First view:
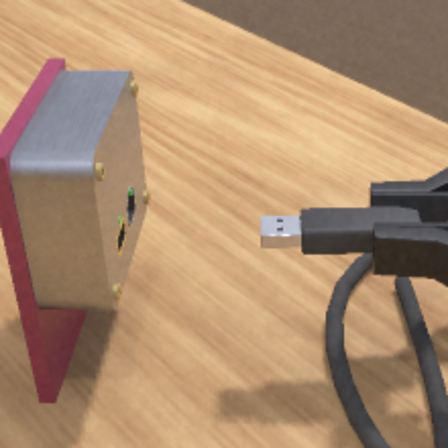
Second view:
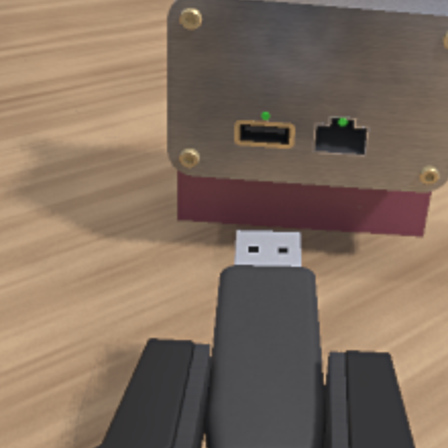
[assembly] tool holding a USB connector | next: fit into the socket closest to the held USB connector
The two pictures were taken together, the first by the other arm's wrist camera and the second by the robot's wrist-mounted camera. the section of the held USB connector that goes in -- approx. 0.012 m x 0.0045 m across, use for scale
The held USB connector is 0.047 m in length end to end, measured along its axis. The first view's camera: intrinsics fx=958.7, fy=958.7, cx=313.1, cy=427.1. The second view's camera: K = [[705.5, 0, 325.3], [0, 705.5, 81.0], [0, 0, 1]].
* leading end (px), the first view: (260, 232)
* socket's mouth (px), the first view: (121, 236)
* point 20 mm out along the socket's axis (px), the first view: (189, 237)
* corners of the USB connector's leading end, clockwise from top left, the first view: (260, 215), (260, 229), (261, 248), (260, 235)
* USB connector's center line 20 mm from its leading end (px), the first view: (328, 230)
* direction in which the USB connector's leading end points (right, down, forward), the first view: [-1.00, 0.03, -0.04]
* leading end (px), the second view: (267, 240)
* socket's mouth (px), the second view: (264, 134)
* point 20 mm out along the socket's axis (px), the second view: (258, 179)
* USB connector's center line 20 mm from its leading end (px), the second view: (267, 316)
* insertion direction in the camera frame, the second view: [-0.01, -0.42, 0.91]
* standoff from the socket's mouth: 4.06 cm
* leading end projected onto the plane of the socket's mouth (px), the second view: (278, 135)
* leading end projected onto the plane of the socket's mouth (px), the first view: (123, 230)

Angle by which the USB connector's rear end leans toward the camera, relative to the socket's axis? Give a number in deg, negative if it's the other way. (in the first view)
-3

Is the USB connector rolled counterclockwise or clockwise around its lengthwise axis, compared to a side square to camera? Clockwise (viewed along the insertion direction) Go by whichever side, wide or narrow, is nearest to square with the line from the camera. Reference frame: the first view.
counterclockwise

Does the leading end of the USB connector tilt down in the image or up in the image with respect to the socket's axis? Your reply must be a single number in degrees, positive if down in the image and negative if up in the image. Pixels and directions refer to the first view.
2

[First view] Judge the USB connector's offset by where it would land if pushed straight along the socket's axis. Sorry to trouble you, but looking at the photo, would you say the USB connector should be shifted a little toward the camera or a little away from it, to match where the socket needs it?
toward

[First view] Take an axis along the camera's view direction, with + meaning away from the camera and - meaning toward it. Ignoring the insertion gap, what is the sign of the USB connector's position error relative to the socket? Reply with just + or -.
+

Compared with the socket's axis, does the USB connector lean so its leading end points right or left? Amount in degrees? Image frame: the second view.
3° left

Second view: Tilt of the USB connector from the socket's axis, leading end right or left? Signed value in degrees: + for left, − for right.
3
